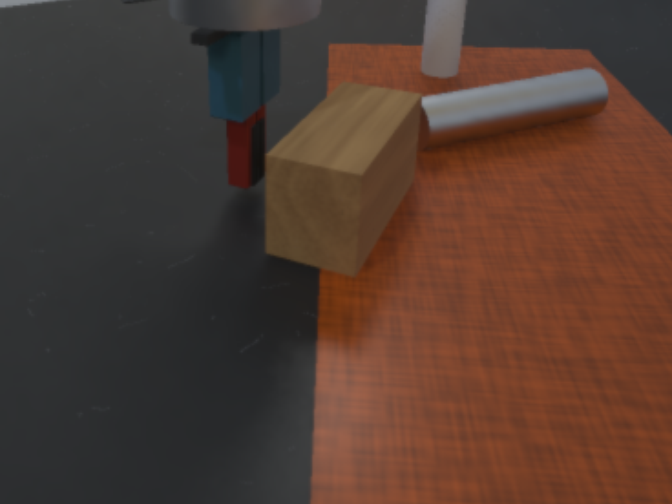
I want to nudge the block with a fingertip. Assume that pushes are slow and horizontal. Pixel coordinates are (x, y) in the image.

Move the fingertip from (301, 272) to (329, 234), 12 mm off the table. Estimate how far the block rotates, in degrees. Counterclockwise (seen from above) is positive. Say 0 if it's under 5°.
0
